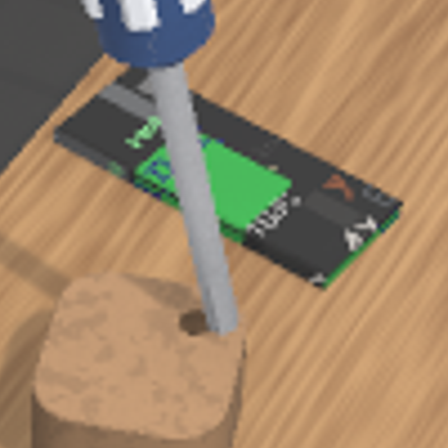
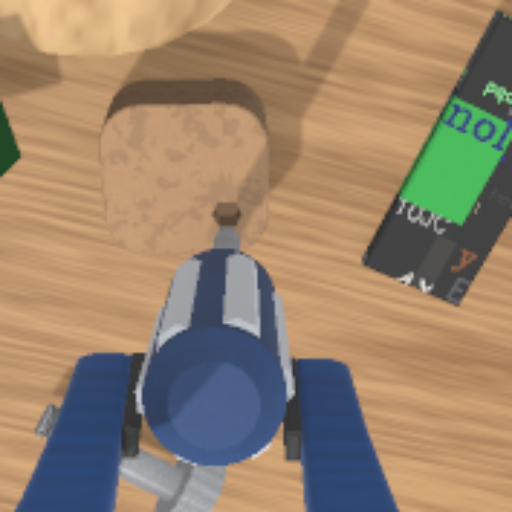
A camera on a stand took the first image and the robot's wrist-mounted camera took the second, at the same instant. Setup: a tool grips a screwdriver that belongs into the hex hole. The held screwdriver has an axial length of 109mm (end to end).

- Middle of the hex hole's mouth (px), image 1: (194, 322)
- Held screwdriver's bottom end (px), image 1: (224, 325)
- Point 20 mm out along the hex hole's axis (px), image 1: (200, 227)
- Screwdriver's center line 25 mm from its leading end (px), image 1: (196, 202)
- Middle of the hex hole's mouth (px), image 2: (226, 214)
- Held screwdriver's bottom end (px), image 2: (227, 237)
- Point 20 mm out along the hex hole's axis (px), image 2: (226, 254)
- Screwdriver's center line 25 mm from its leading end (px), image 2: (225, 261)
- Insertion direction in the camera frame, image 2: [-0.03, -0.49, 0.87]
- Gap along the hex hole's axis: 1 mm
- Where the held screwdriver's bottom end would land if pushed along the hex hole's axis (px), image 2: (227, 236)
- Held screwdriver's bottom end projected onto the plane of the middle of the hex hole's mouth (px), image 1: (223, 327)

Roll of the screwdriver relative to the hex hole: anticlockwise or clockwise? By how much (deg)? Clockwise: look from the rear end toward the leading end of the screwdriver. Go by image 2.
Hard to tell from this view: probably between 23.0° clockwise and 6.0° anticlockwise. A closer look or another angle would help.

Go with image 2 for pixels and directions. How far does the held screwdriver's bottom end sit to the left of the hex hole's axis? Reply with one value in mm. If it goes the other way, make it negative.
0

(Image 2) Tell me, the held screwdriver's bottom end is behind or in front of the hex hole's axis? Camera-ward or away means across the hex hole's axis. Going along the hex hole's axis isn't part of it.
Behind

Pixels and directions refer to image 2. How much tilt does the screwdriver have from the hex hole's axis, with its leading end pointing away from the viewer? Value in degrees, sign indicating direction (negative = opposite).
12.1

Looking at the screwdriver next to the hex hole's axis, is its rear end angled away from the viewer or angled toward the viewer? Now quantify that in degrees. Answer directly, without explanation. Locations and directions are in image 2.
12.1° toward

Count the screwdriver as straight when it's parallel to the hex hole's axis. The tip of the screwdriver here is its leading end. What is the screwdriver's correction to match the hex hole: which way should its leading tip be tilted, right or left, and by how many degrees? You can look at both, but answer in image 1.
Left, 12.0 degrees

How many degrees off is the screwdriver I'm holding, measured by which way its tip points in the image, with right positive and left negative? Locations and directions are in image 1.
12.0°
